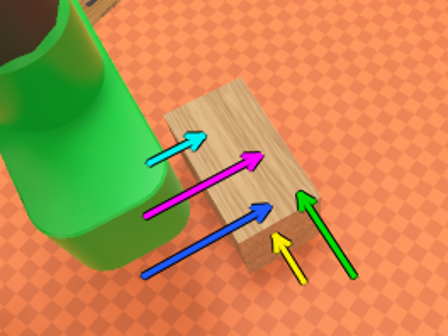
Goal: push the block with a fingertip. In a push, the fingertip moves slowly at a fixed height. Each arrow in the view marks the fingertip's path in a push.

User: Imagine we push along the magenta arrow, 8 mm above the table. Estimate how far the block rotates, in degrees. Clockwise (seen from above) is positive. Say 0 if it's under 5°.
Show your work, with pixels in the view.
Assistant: The push goes from (145, 216) to (259, 155).
In the view, it goes mostly right.
The center of mass is at (245, 177). Projected to the push's height, it's at (249, 192).
The push's line passes above the center of mass.
Pushing right, above the center of mass, turns it clockwise.
Answer: 27
